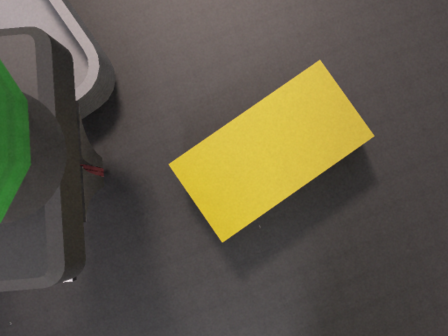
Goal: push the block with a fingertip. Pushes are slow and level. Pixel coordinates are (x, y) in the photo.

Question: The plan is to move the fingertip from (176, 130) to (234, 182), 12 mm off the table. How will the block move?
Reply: It slides, and turns counterclockwise by about 35° (seen from above).
